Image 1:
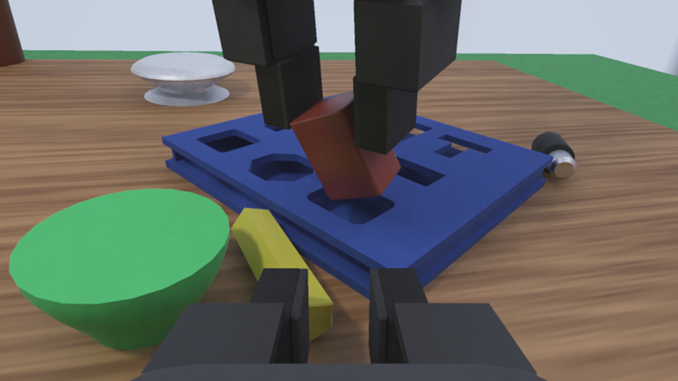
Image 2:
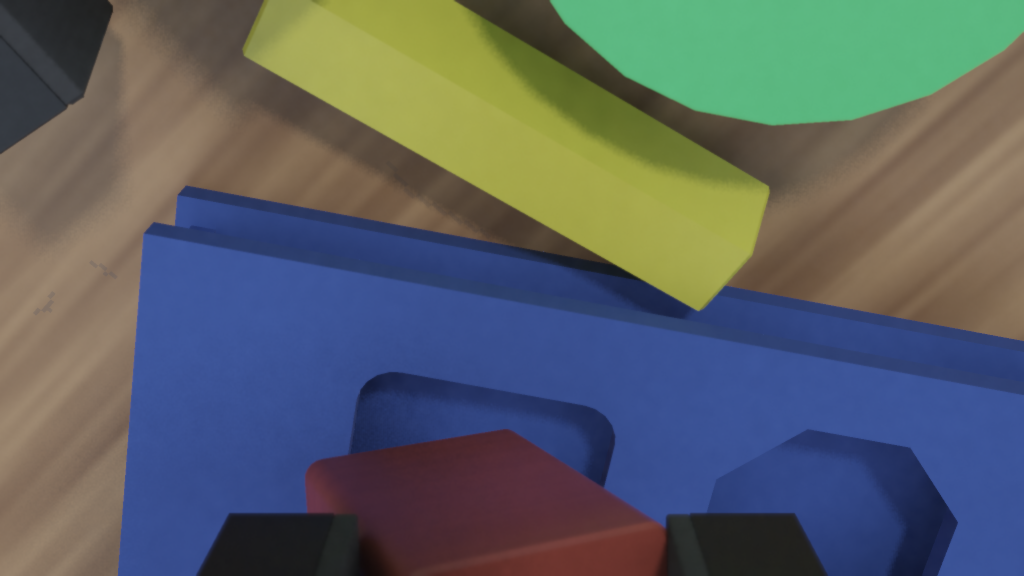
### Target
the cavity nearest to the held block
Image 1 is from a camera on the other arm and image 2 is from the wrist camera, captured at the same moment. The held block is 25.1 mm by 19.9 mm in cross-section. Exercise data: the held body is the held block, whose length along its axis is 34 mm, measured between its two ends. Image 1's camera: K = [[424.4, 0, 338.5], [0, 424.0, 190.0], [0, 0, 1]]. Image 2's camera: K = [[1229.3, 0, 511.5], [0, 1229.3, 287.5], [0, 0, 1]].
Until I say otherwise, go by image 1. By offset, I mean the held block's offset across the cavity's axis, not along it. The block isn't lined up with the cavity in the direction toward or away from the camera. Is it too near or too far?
Too near
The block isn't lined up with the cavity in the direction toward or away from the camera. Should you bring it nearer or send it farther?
Farther
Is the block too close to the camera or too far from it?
Too close
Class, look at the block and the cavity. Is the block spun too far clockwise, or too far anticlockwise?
anticlockwise
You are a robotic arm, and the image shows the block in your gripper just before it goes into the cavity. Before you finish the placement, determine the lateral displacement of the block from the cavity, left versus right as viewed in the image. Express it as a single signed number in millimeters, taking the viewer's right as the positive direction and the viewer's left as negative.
+5.3 mm
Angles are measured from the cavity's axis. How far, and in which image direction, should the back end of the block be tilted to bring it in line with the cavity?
28° to the right
